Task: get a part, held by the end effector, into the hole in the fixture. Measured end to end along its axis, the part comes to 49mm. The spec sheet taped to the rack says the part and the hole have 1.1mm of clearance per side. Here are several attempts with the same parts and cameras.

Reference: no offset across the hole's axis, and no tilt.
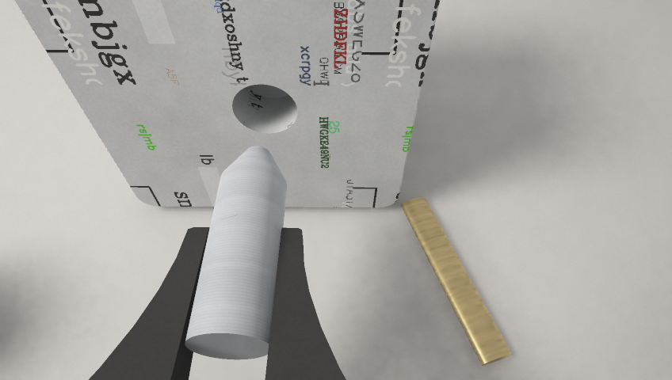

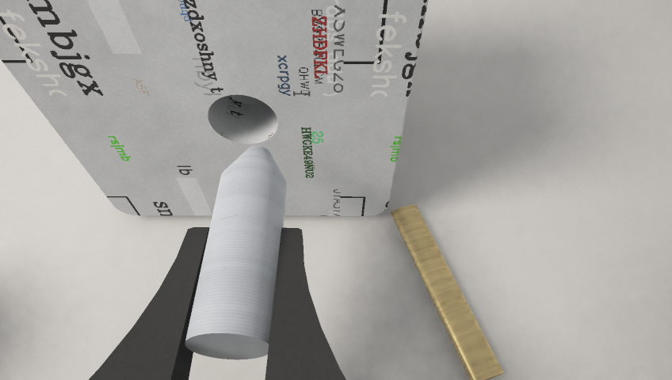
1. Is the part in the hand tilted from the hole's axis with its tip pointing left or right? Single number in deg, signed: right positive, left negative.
+1
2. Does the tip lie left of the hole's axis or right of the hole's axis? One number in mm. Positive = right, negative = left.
+5
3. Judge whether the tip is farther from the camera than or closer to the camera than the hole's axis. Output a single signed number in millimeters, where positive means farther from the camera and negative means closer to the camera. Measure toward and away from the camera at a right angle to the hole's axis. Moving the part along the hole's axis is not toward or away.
+2
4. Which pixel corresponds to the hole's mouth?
(243, 120)
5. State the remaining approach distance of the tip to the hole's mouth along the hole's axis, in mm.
9 mm
